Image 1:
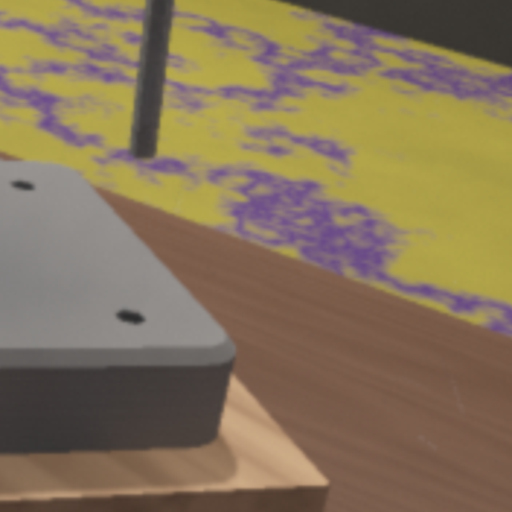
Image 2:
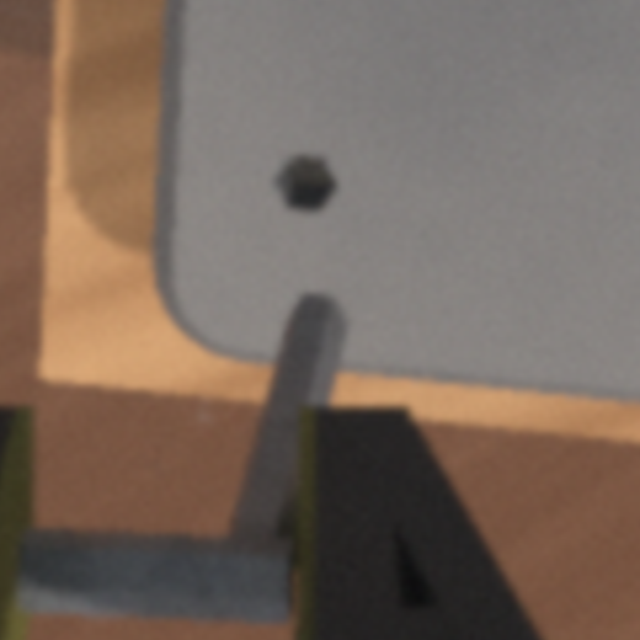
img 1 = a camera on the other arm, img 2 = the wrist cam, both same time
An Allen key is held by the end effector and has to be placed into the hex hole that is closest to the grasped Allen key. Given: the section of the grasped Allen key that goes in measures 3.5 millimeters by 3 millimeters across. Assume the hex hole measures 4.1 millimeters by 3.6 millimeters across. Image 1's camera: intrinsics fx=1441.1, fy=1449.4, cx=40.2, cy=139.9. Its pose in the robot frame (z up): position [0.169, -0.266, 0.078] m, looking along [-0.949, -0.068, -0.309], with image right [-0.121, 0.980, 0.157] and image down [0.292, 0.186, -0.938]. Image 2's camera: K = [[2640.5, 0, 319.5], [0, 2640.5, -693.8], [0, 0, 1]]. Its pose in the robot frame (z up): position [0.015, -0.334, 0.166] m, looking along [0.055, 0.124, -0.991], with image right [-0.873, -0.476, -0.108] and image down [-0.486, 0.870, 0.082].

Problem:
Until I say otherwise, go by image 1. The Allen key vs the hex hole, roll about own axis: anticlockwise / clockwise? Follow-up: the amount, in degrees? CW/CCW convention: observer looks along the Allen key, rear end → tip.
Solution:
anticlockwise, 3°

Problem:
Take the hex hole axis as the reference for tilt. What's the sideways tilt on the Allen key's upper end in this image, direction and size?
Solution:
Left, 4°

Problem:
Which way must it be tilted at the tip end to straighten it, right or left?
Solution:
left

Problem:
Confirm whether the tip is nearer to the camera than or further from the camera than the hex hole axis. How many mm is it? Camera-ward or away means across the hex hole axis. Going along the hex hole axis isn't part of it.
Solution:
further, 2 mm

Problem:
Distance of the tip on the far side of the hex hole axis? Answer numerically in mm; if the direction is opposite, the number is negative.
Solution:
2

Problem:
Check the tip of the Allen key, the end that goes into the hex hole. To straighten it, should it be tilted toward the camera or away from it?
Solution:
Toward the camera

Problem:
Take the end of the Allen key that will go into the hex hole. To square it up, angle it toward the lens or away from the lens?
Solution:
Toward the lens

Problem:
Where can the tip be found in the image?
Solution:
(142, 156)

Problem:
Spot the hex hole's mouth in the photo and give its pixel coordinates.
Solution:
(130, 316)

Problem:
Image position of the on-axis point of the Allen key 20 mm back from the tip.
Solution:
(159, 1)

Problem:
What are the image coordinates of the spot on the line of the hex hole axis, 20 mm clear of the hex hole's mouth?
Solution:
(158, 171)

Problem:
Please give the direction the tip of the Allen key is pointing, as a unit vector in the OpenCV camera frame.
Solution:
[-0.08, 0.94, 0.33]

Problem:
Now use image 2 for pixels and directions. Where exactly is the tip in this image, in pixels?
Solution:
(318, 319)

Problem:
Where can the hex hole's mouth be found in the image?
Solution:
(304, 183)

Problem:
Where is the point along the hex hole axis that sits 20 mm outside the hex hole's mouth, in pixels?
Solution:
(265, 327)

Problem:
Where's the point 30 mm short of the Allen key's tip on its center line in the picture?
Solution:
(253, 576)

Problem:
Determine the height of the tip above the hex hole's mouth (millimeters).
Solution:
21 mm

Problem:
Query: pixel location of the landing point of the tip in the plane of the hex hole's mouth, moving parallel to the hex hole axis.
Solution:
(353, 170)

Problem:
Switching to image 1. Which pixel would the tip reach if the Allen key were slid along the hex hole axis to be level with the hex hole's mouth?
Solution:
(113, 305)

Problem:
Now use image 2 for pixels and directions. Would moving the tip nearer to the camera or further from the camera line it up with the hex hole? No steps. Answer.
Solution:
further
